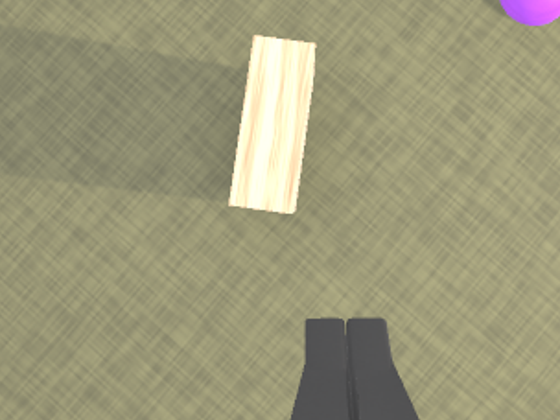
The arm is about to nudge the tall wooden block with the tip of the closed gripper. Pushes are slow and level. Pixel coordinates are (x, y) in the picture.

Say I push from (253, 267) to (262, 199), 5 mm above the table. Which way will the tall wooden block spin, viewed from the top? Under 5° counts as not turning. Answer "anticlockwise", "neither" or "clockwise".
neither
